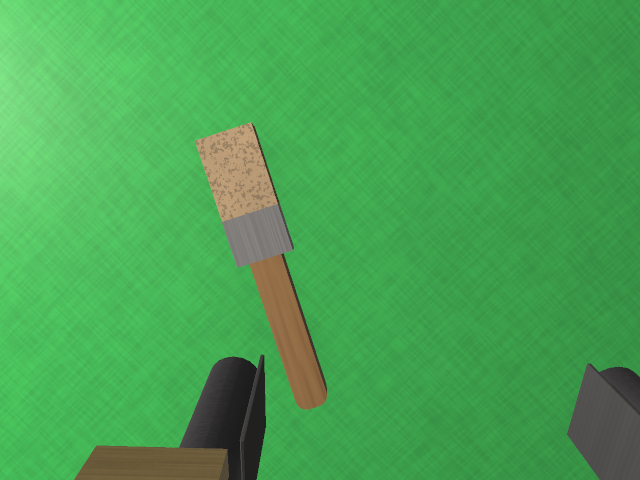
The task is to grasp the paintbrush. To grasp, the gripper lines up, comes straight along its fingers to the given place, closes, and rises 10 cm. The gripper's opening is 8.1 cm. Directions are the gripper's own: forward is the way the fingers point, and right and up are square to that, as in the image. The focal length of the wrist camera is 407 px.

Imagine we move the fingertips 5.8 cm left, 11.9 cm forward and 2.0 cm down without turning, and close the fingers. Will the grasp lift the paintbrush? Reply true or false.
true

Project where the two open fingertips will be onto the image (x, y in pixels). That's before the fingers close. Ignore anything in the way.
(190, 271) and (337, 275)

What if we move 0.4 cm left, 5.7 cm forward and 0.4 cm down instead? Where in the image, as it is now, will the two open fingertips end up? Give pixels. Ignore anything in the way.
(275, 300) and (480, 306)
